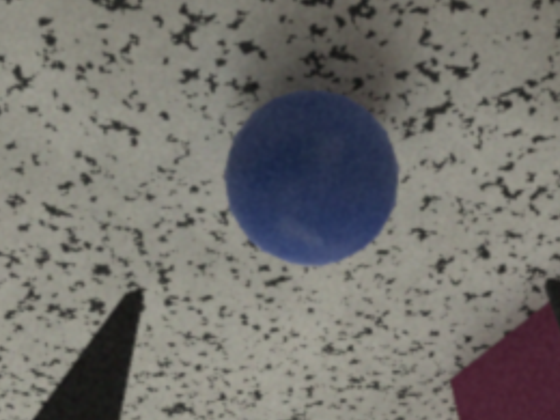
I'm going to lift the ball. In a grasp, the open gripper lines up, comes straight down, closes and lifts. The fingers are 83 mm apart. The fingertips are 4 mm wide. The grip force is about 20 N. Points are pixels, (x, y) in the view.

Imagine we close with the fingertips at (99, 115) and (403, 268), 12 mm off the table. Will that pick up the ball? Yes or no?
No
